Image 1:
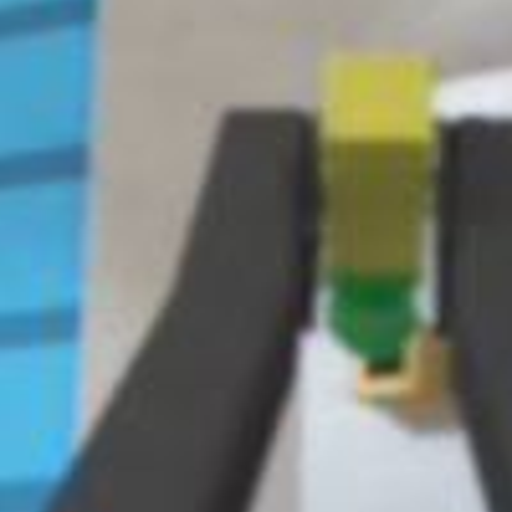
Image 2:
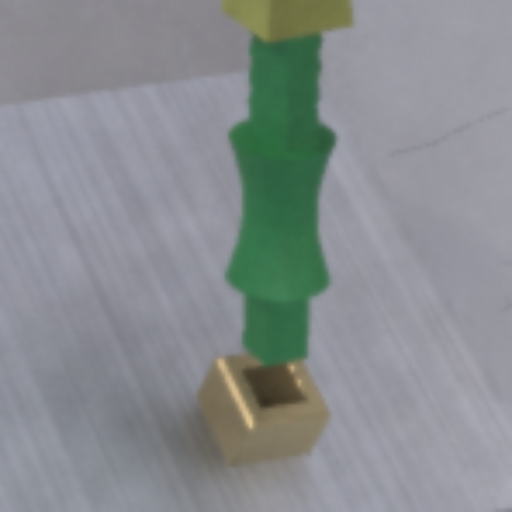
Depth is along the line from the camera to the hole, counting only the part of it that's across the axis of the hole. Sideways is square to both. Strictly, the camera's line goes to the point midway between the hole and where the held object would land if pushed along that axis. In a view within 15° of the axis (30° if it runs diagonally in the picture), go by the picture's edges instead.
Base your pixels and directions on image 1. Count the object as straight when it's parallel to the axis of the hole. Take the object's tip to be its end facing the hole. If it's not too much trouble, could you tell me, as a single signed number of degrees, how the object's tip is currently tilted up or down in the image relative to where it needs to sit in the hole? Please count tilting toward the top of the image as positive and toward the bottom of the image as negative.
-16°
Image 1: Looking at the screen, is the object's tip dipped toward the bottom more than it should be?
Yes
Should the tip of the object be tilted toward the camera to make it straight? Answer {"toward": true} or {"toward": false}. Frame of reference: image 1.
{"toward": true}
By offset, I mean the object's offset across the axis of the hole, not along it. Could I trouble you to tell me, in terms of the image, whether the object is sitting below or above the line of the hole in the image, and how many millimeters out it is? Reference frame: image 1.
Above, 1.3 mm
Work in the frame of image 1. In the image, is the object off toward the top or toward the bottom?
Top
